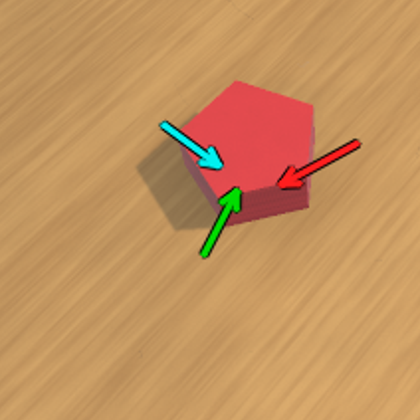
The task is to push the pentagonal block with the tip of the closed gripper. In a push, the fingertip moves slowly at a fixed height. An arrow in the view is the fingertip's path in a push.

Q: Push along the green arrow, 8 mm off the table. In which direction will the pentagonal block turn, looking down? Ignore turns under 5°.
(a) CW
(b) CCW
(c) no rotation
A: c

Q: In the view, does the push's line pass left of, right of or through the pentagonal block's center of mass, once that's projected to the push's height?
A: Through it

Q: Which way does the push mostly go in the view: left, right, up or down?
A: up

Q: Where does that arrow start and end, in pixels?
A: From (204, 254) to (236, 191)
